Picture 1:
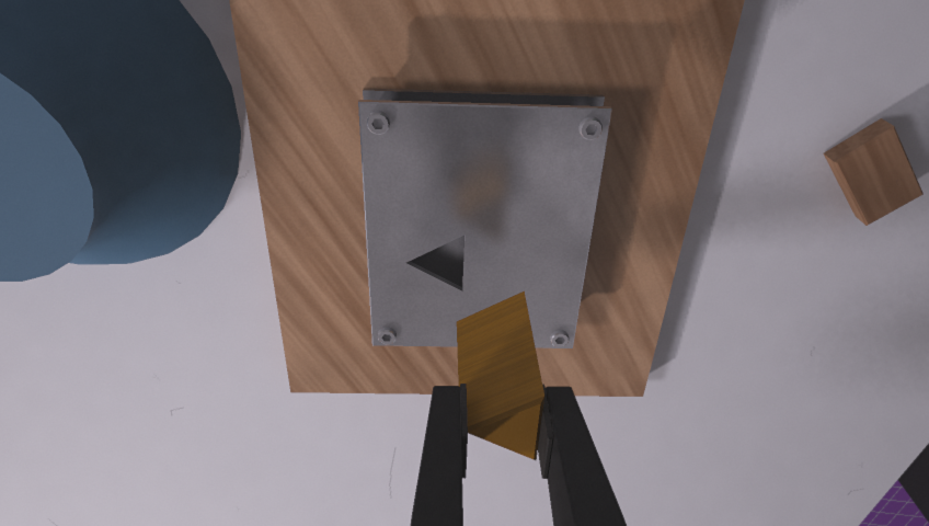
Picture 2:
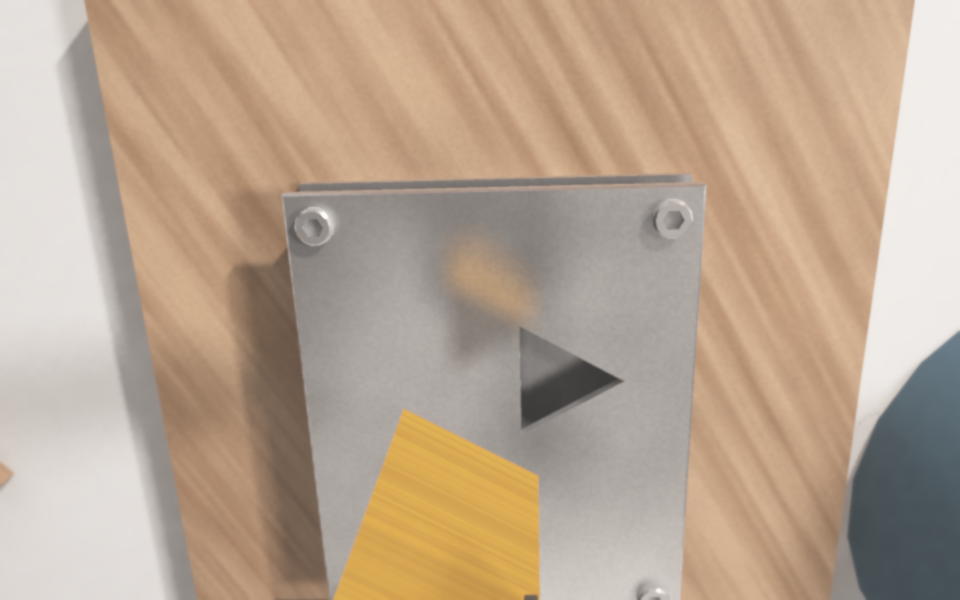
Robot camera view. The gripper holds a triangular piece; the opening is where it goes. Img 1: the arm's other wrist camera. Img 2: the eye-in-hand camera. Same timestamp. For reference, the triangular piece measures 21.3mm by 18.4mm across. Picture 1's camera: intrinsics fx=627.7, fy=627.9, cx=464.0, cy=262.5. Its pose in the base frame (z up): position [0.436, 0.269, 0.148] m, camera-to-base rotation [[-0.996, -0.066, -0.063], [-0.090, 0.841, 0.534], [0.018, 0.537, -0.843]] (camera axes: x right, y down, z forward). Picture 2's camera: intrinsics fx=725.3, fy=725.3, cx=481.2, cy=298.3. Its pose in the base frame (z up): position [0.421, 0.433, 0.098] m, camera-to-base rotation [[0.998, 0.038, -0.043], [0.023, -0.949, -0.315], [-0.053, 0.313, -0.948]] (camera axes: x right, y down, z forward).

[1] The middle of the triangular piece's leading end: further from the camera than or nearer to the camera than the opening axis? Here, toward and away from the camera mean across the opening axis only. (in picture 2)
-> further
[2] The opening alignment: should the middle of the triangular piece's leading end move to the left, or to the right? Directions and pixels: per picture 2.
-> right
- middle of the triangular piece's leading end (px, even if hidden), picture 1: (499, 319)
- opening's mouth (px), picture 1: (444, 263)
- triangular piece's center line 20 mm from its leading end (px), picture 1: (505, 367)
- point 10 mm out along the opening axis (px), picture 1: (444, 280)
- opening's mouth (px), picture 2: (554, 381)
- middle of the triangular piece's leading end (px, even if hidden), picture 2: (452, 472)
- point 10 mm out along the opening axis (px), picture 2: (557, 406)
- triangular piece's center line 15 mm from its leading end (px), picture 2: (439, 537)
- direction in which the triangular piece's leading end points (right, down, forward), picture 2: [0.07, -0.31, 0.95]
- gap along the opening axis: 29.7 mm
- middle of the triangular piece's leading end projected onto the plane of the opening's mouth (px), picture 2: (467, 384)
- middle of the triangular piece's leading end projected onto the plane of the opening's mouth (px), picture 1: (493, 263)
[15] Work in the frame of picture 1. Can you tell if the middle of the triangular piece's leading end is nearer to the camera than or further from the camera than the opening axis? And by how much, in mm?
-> 0.8 mm further
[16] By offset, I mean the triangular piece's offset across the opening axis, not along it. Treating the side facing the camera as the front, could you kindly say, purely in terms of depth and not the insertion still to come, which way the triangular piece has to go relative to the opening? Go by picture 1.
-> Toward the front
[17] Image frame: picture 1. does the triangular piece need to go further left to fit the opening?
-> yes
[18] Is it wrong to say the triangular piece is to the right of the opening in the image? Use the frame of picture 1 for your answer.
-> No
